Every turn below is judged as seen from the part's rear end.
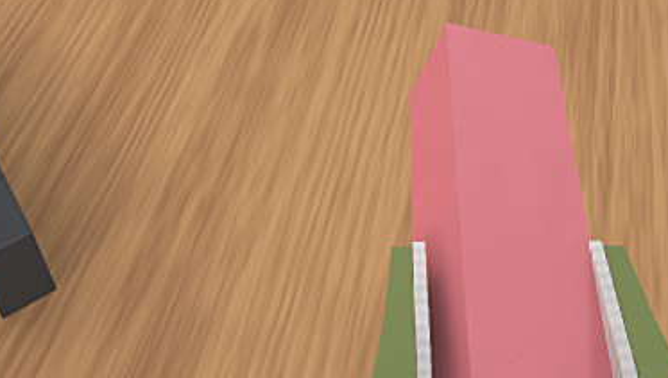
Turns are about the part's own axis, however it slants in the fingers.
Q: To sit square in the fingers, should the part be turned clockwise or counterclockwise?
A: Counterclockwise

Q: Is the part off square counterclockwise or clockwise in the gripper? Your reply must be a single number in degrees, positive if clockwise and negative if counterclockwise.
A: 18
